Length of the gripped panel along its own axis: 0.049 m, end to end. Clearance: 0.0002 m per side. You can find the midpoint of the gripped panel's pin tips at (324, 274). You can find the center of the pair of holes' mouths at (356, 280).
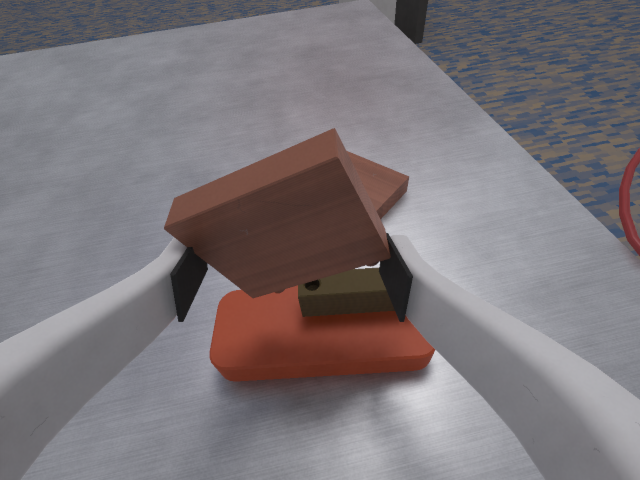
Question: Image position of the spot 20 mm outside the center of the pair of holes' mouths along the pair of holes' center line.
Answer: (356, 249)
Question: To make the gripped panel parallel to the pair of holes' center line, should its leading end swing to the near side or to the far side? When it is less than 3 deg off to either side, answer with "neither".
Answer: neither
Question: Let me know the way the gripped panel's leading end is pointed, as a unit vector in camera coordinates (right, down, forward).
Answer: [0.43, 0.56, 0.71]
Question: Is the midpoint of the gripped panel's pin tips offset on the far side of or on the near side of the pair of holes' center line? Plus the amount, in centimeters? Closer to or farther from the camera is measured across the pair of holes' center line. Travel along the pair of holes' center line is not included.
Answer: near side, 0.77 cm
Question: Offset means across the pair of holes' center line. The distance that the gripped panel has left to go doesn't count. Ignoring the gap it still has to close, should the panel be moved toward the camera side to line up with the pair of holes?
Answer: No
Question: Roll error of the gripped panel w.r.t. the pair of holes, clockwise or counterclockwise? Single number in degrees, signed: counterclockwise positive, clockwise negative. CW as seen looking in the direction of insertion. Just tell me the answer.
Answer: 0
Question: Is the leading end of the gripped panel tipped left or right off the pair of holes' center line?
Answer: right
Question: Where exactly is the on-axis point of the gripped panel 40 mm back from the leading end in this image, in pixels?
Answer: (263, 202)
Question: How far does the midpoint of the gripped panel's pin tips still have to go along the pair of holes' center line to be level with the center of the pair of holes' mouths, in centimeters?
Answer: 1.65 cm
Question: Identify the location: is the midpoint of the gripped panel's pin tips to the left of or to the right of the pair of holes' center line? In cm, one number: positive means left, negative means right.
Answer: 1.19
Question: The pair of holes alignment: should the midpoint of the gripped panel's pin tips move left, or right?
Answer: right
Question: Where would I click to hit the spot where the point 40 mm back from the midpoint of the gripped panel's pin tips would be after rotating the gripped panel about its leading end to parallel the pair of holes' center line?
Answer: (315, 190)
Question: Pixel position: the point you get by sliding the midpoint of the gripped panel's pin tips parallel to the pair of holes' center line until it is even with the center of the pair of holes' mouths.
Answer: (327, 297)
